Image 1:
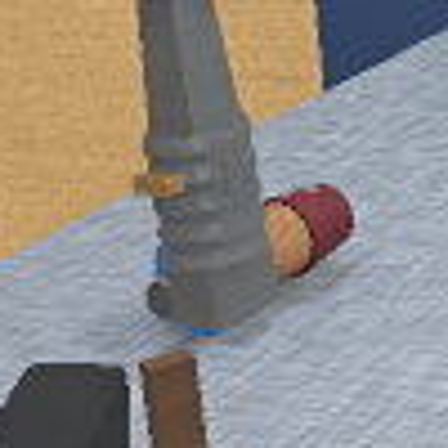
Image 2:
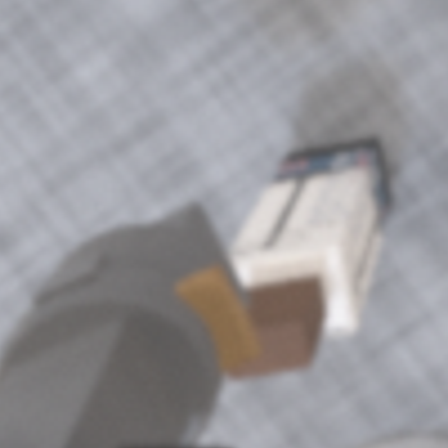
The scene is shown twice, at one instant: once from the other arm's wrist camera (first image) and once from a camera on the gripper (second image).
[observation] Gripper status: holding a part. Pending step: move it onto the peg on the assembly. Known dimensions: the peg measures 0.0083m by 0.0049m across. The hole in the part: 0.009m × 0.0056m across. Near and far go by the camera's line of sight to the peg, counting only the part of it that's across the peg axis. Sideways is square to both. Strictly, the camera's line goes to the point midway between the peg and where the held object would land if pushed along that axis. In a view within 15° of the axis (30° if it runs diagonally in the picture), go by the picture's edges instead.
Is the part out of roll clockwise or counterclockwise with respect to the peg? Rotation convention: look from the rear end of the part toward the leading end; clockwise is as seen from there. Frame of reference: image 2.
counterclockwise

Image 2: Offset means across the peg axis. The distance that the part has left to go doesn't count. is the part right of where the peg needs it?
no

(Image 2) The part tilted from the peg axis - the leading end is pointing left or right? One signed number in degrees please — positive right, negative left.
-3

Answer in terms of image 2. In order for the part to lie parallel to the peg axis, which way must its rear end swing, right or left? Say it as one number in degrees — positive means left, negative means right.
3

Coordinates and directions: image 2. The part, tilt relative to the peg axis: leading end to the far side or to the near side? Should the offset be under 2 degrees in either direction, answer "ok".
ok

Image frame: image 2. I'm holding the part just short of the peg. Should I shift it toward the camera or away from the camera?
I should shift it away from the camera.
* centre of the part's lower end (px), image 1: [228, 311]
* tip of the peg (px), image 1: [166, 358]
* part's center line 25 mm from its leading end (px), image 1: [202, 165]
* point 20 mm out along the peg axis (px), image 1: [151, 247]
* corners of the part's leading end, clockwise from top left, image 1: [172, 323], [235, 291], [282, 300], [219, 333]
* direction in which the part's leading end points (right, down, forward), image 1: [0.14, 0.95, 0.27]
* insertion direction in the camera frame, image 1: [0.09, 0.95, 0.30]
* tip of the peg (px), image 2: [265, 351]
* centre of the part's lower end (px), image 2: [158, 281]
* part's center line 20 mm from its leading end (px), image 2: [124, 348]
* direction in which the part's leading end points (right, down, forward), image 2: [-0.03, -0.23, 0.97]
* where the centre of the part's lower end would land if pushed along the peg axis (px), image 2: [174, 258]
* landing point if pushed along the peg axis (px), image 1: [235, 366]
